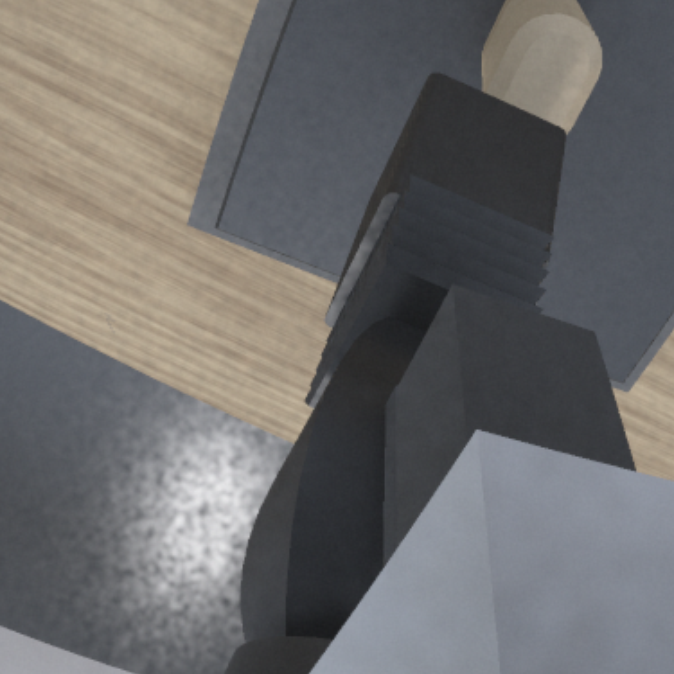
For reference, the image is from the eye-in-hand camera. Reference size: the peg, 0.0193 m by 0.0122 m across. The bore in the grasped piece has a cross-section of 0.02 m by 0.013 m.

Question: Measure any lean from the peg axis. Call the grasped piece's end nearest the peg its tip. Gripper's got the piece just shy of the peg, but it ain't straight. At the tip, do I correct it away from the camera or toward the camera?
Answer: Away
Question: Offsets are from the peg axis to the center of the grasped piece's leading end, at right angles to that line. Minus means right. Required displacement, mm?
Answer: -10.9 mm
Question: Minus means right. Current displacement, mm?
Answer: 10.9 mm
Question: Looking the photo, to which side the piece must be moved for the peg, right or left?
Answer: Right
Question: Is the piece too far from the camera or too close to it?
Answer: Too far from the camera, by 5.8 mm.
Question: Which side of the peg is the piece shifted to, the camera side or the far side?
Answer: The far side, 5.8 mm.
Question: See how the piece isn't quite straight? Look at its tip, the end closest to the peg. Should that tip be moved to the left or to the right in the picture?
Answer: Left
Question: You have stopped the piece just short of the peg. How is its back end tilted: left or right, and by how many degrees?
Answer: Left, 11°
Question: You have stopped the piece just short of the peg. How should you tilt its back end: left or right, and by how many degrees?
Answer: Right, 11°
